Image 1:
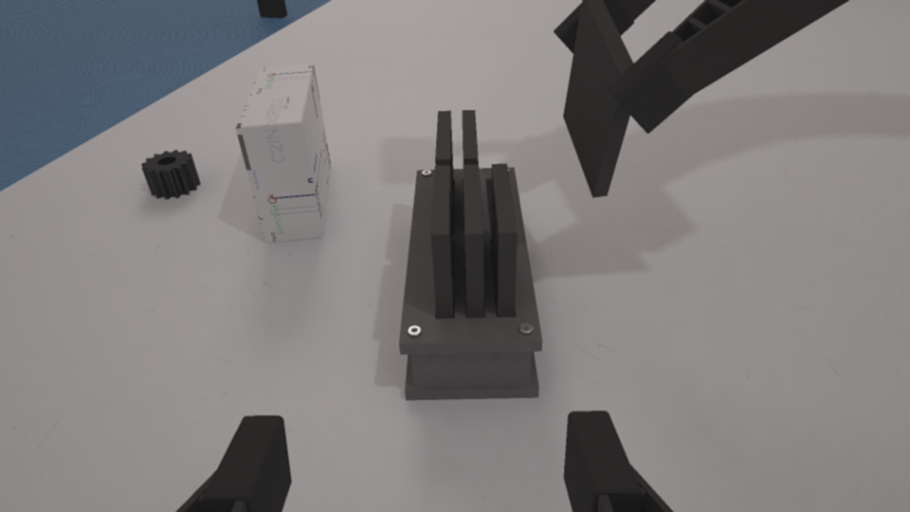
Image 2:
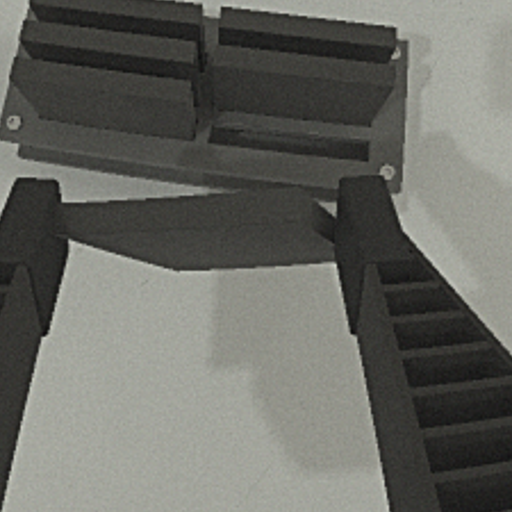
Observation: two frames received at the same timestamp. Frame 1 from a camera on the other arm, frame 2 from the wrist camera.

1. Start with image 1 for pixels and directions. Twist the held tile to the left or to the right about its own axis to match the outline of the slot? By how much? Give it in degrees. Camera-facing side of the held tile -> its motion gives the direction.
8° left
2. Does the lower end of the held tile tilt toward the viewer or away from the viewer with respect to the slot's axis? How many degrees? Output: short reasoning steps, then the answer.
If it were straight, the held tile would be seen about 63° from end-on
It's seen about 44° from end-on
Its top leans 63 - 44 = 19° toward the viewer, so its lower end points away from the viewer
=> 19° away
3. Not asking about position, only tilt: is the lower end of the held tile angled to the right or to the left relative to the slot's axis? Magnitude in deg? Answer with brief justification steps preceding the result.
Lower end at [583, 154]
50 mm back along its center line: [603, 64]
If it were straight, that would be at [595, 42]
The difference has a component of 7.2 px to the right
At about 2.6 px/mm, that's 7.2 / 2.6 = 2.8 mm
Its top leans asin(2.8 / 50) = 3° that way, so its lower end points to the left
=> 3° left
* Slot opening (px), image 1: [495, 204]
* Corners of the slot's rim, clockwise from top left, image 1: [485, 178], [499, 178], [505, 233], [490, 234]
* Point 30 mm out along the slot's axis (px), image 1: [495, 148]
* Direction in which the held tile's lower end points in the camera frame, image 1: [0.03, 0.56, 0.83]
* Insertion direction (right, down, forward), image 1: [0.04, 0.81, 0.59]
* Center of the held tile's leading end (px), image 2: [264, 255]
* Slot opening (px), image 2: [289, 142]
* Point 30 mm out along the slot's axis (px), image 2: [298, 115]
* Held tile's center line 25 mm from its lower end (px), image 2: [234, 242]
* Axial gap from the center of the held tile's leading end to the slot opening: 27.7 mm
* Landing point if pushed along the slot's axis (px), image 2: [260, 264]
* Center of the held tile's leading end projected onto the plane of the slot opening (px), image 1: [578, 206]
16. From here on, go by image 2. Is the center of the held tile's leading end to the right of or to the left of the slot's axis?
Left
